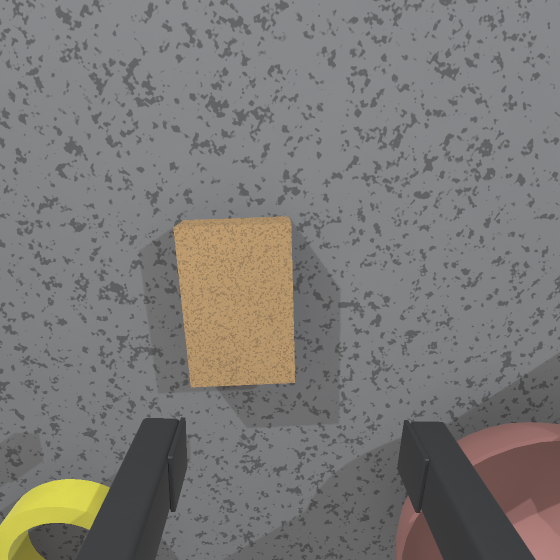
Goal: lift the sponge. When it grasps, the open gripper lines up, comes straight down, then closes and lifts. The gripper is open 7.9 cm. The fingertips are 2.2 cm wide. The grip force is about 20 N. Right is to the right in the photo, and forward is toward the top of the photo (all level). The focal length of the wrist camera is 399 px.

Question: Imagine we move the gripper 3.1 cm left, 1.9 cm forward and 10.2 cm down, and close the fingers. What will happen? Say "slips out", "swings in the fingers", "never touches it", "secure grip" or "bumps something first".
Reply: secure grip

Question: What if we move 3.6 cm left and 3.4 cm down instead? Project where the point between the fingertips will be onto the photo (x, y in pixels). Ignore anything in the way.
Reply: (210, 393)

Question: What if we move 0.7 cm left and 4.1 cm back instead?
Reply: (276, 529)
